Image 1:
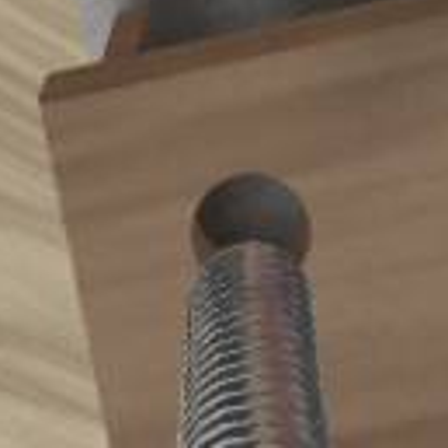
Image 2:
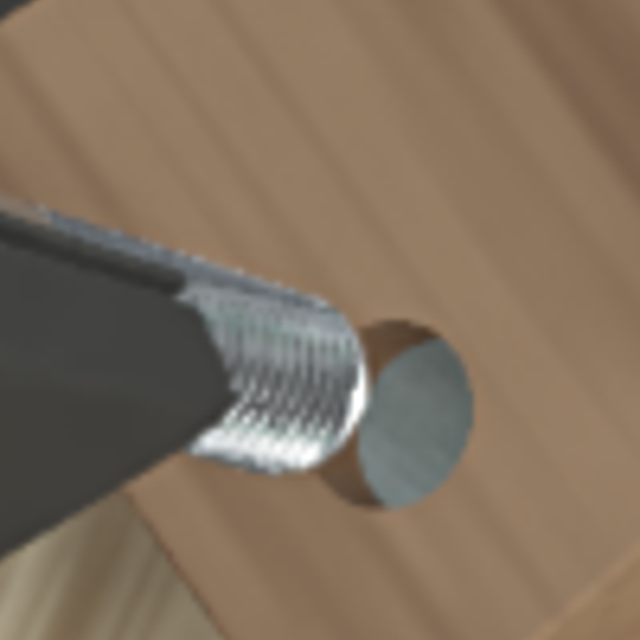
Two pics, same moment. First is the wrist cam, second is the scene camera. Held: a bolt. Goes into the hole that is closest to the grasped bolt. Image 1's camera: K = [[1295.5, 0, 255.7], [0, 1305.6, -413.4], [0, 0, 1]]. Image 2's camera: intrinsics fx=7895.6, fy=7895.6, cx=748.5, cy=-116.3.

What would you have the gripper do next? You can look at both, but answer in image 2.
It's lined up and straight, so slide it straight in.
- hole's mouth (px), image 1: (250, 234)
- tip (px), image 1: (250, 302)
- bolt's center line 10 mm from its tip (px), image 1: (252, 397)
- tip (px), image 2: (288, 386)
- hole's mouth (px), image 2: (388, 414)
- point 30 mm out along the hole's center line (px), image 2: (53, 308)
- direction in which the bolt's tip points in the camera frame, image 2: [0.41, 0.20, 0.89]
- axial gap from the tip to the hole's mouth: 9.3 mm
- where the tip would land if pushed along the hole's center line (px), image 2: (387, 417)
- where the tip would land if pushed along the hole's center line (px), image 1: (249, 233)
